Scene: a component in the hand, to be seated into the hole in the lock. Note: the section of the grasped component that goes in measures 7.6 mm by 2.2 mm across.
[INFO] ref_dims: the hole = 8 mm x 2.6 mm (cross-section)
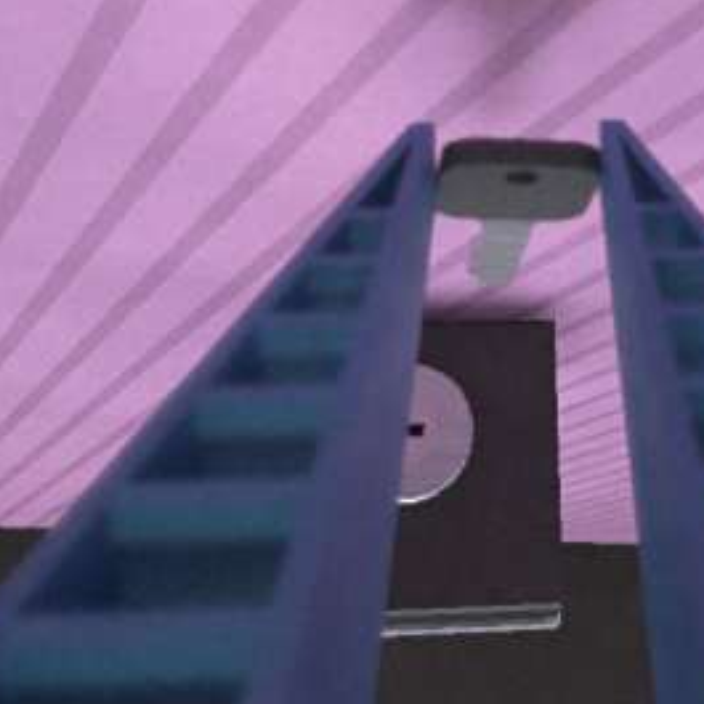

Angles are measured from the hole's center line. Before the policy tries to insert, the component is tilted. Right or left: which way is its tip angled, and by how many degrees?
Left, 5.4 degrees
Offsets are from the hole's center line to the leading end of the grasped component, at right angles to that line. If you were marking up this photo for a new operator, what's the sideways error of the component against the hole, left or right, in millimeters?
Right, 15.8 mm
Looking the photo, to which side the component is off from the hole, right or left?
Right
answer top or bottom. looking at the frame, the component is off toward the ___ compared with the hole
top
